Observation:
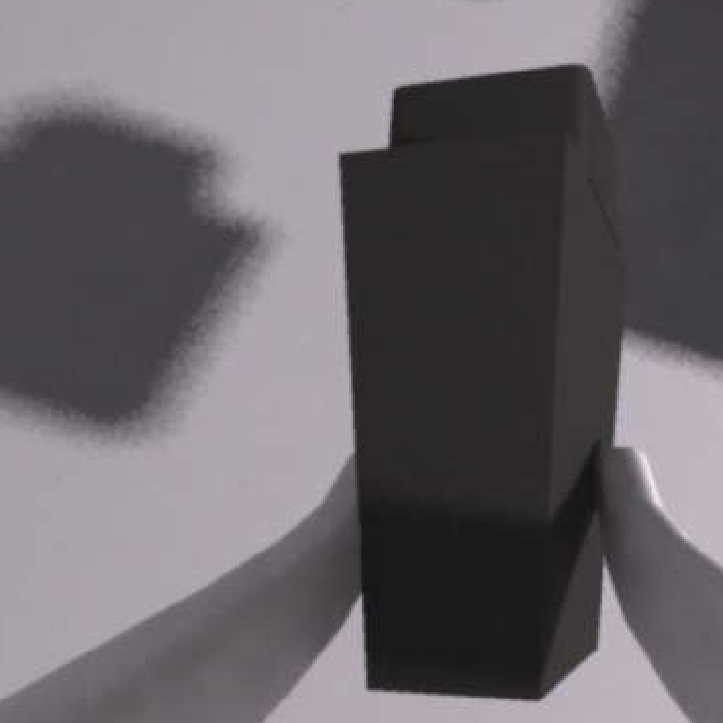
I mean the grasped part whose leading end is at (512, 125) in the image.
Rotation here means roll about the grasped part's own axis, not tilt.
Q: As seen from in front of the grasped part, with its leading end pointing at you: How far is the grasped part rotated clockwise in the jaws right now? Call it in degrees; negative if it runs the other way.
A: +14.0

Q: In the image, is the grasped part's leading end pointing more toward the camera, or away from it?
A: away
